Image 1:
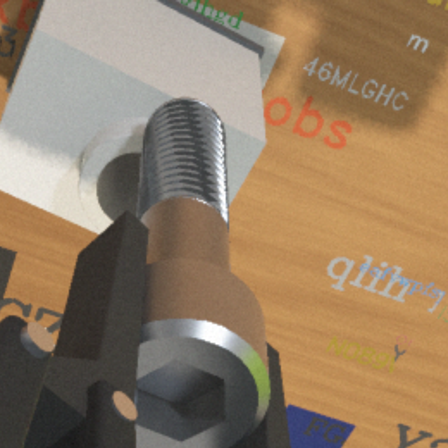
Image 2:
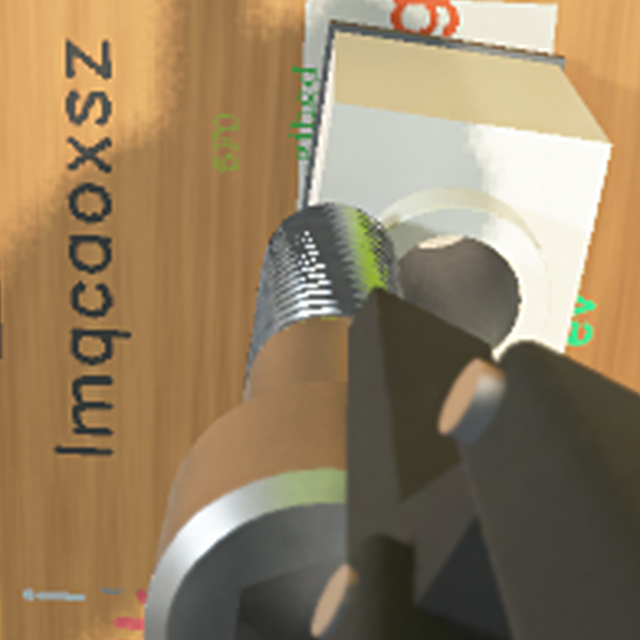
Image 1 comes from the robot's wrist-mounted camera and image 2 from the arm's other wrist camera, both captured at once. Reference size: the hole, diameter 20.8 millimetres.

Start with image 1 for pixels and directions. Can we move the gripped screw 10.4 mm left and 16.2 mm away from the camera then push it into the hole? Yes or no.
Yes. It's already straight, so go ahead.
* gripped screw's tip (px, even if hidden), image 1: (184, 136)
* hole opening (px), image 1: (137, 192)
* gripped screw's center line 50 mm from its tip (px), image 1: (182, 246)
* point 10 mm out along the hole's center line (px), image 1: (135, 211)
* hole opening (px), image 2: (451, 301)
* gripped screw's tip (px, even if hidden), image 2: (329, 264)
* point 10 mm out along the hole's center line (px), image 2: (456, 326)
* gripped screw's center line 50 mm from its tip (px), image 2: (329, 401)
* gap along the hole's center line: 2.0 mm
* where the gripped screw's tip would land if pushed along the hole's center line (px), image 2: (329, 260)
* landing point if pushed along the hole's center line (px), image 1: (184, 132)
